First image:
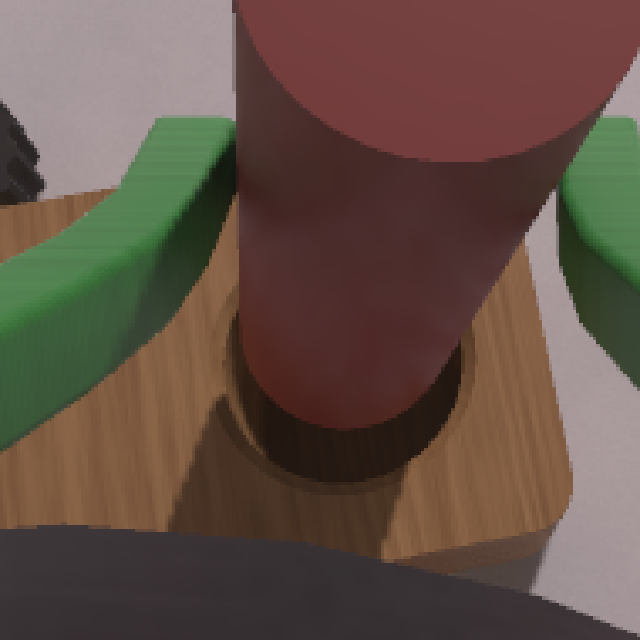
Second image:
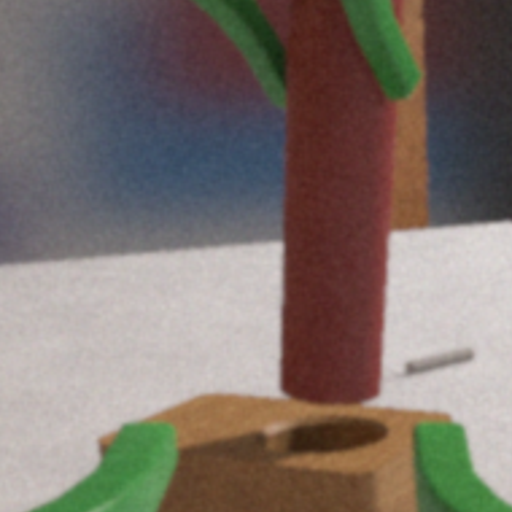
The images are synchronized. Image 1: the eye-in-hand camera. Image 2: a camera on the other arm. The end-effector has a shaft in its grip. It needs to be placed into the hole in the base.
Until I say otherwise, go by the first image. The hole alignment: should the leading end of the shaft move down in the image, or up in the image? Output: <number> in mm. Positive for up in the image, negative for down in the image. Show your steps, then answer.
Tip at (346, 322), hole at (342, 359)
Gap along the axis ≈ 11.4 mm
Pushed straight in, it lands at (352, 339)
Its miss has a component of 20.0 px up in the image
Scale that way ≈ 7.59 px/mm
Offset = 20.0 / 7.59 = 2.6 mm
Final answer: -2.6

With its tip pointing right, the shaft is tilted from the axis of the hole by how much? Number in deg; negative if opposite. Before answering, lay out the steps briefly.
Tip at (346, 322)
50 mm back along its center line: (372, 227)
If it were straight, that would be at (312, 225)
The difference has a component of 59.8 px right
At about 10.16 px/mm, that's 59.8 / 10.16 = 5.9 mm
Its rear end leans asin(5.9 / 50) = 7° that way, so its tip points left
Final answer: -7
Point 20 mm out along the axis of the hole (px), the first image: (331, 330)
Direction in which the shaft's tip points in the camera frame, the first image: [-0.14, 0.31, 0.94]
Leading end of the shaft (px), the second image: (330, 389)
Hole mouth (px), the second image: (322, 433)
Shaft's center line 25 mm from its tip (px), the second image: (334, 294)
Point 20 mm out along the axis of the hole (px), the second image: (318, 358)
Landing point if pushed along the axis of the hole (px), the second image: (332, 431)
